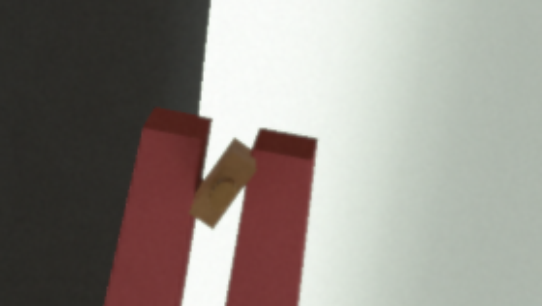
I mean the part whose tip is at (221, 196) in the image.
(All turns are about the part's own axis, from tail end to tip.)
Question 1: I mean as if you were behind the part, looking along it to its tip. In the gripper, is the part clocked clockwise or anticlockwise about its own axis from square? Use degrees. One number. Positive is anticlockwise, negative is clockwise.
25

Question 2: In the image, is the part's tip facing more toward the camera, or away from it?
toward

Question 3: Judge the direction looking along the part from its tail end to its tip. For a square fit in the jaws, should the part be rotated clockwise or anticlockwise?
clockwise
